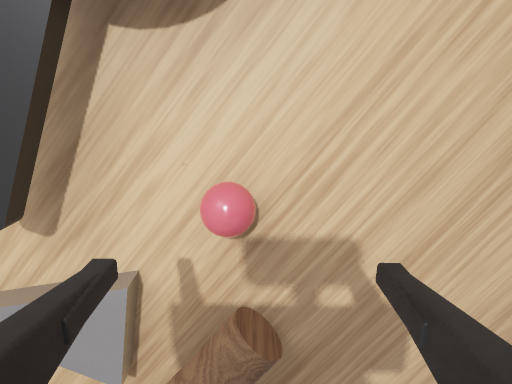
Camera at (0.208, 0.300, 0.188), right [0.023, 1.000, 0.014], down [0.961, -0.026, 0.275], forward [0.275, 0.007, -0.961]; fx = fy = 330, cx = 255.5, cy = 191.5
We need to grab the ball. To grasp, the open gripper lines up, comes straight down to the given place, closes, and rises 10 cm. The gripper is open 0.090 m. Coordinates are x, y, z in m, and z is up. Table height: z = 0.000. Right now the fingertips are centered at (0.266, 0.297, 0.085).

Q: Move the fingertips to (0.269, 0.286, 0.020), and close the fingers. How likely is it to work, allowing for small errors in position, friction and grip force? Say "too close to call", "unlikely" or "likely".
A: too close to call

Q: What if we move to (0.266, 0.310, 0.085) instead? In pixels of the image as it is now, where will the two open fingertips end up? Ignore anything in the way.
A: (156, 267) and (413, 271)

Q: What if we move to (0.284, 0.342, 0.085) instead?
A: (249, 310) and (494, 313)
